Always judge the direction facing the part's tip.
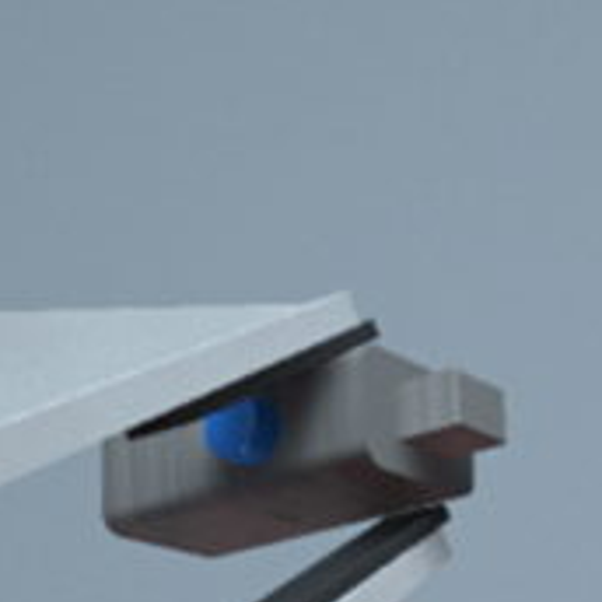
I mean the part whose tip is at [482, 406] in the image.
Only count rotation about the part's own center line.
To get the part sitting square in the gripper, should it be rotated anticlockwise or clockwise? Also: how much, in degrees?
anticlockwise, 32°
